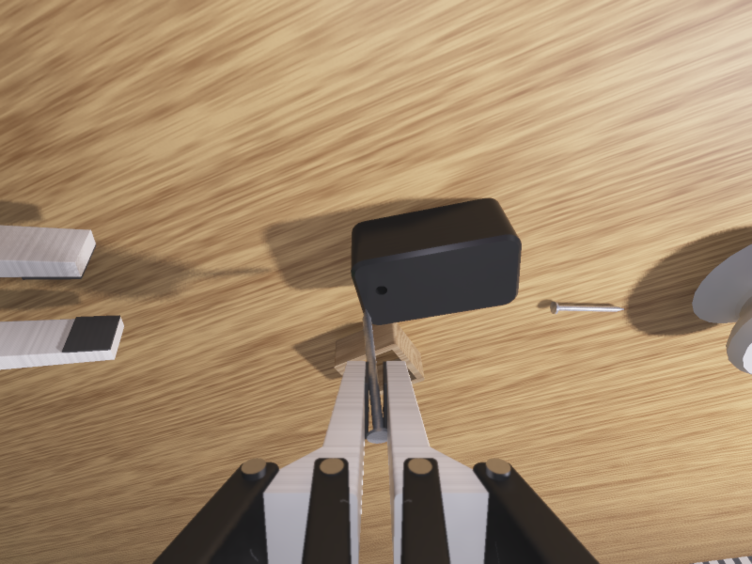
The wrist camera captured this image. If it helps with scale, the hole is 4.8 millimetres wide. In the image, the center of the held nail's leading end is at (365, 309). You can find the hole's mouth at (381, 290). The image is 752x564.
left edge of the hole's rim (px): (375, 290)
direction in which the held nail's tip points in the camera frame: [-0.10, -0.66, 0.75]
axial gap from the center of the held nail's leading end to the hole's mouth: 1.6 mm
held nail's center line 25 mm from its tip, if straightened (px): (367, 358)
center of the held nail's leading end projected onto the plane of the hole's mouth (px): (365, 306)
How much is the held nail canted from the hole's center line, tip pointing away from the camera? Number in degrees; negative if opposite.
0
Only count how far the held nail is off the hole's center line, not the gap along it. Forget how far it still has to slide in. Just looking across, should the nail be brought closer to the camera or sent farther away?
closer
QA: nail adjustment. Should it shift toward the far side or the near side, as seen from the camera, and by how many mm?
Near side, 8.8 mm
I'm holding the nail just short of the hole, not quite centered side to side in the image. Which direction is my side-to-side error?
Leftward.
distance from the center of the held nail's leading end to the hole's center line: 11.0 mm
